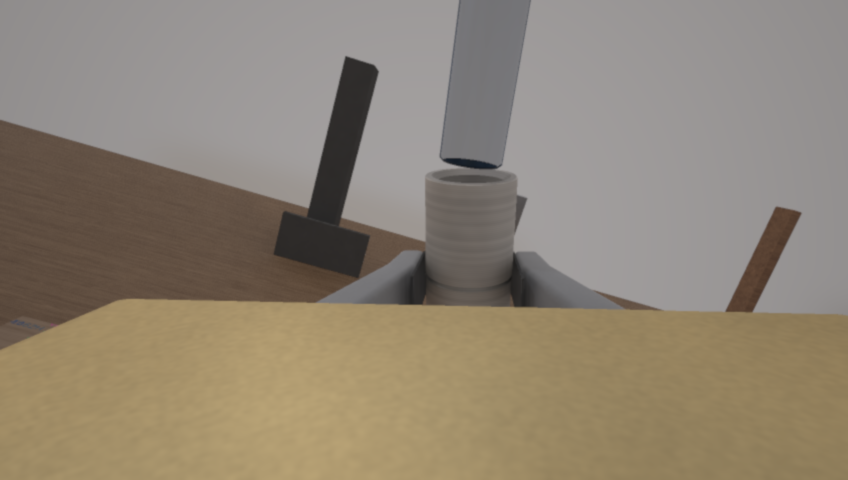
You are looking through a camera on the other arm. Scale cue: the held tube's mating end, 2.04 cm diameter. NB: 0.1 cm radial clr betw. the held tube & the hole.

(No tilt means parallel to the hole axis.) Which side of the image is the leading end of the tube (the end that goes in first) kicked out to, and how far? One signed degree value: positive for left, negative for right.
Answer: 7.1°
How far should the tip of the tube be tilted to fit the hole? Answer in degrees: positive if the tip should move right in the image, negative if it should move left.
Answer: +7.1°
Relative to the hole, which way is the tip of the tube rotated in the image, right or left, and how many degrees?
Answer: Left, 7.1 degrees
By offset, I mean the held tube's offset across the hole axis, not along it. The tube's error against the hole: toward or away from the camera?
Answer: Toward
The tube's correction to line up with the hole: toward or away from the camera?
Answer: Away
